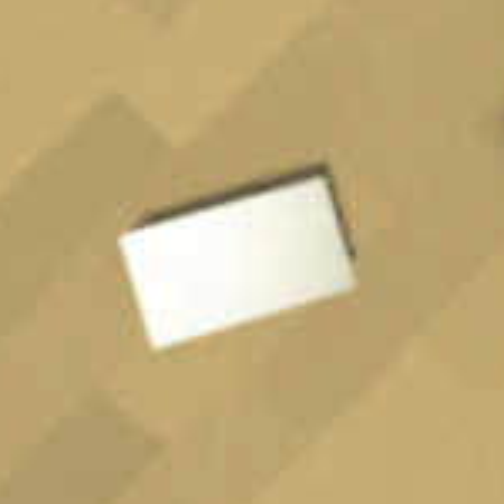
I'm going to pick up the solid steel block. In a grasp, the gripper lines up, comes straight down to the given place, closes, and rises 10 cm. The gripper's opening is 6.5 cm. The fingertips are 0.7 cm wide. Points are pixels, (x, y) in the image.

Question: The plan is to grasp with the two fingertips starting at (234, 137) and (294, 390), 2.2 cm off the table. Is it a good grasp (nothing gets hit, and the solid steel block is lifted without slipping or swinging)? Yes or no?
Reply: Yes
